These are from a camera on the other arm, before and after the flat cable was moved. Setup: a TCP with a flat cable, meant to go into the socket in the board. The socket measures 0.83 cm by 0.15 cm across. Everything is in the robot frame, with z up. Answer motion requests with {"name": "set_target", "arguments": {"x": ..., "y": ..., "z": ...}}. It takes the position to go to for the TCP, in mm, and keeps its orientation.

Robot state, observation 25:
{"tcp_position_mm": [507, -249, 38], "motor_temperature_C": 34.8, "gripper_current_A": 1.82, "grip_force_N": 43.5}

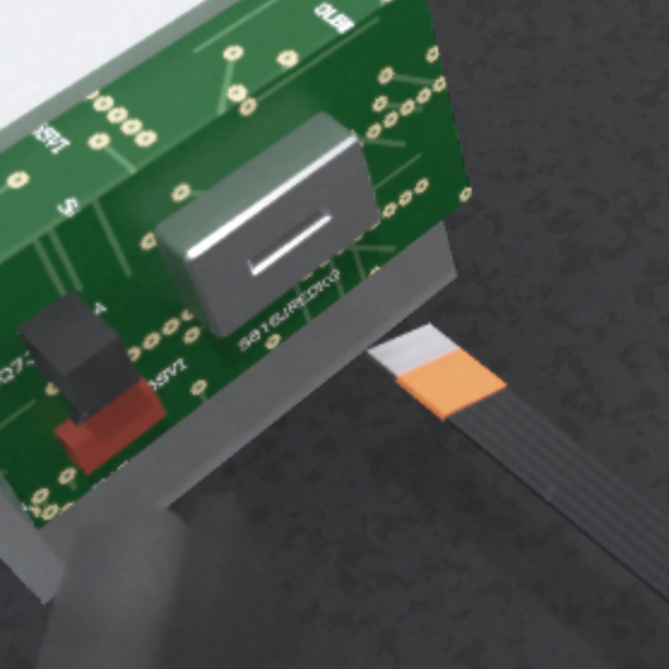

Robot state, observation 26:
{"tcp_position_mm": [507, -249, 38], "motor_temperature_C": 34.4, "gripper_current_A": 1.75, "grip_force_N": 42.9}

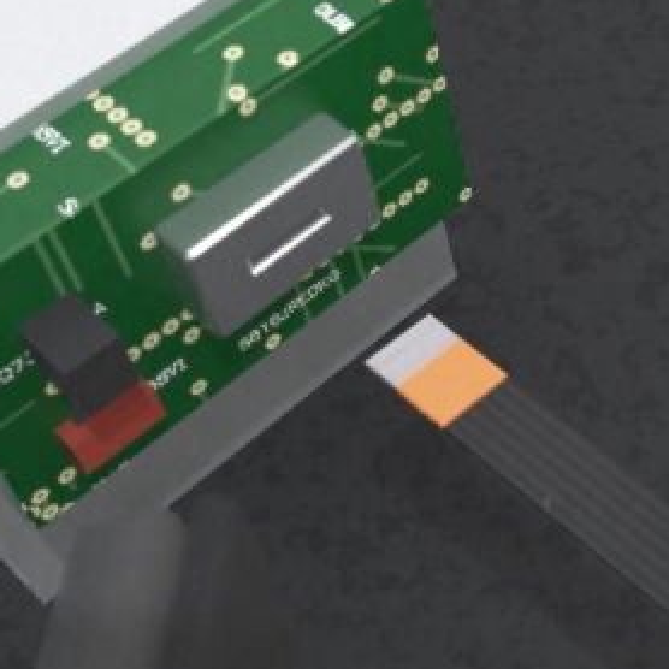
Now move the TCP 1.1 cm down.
{"name": "set_target", "arguments": {"x": 507, "y": -249, "z": 27}}
